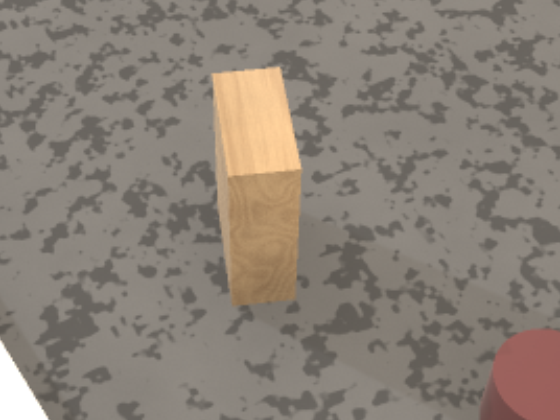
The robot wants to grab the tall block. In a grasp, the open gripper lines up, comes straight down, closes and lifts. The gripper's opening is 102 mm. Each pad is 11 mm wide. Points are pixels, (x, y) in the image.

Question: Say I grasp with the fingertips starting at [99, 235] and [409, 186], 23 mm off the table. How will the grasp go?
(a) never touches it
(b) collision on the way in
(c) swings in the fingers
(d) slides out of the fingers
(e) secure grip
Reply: e
